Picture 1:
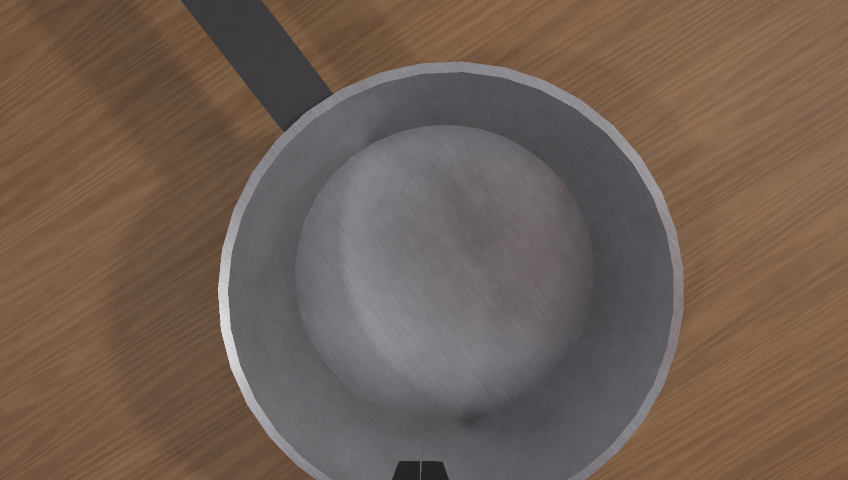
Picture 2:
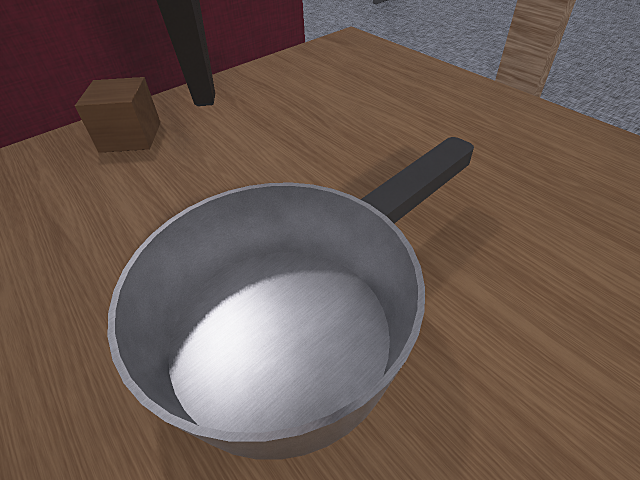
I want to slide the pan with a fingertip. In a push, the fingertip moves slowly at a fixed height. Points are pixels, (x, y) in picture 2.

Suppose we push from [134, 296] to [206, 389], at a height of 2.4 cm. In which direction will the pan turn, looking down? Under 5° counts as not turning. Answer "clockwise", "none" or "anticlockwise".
anticlockwise
